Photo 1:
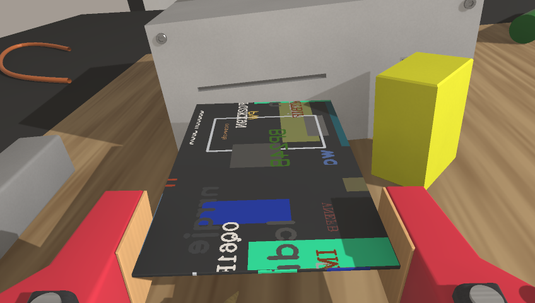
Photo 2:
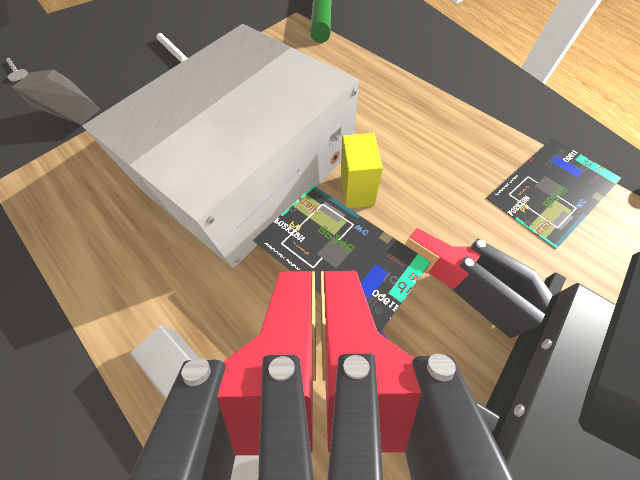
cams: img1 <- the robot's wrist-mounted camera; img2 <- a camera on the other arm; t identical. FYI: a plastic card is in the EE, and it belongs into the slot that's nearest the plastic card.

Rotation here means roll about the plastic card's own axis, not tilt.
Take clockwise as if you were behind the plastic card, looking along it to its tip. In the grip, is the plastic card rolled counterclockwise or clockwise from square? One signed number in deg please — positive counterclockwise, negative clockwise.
1
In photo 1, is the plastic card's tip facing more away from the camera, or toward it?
away
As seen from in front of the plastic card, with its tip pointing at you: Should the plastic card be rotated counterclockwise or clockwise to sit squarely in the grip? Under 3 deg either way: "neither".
neither
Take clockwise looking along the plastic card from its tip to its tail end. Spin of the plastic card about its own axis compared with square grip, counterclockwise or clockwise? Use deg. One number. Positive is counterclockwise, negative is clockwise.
-1
